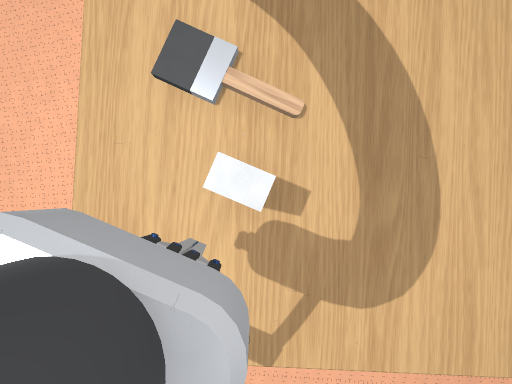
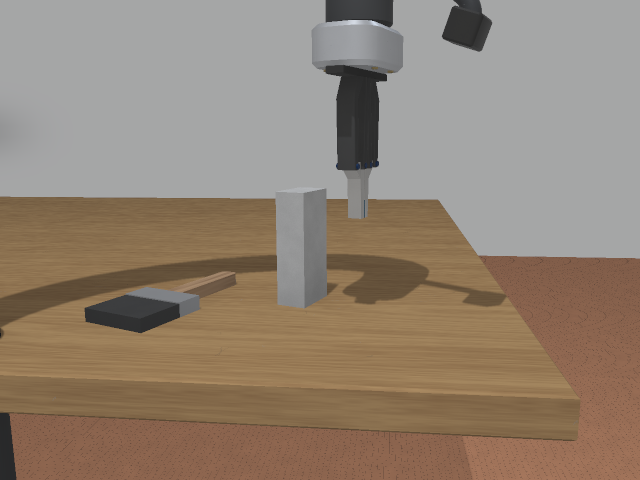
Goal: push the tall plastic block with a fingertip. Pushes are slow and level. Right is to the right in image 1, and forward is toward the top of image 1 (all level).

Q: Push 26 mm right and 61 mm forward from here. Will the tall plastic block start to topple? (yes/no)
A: yes
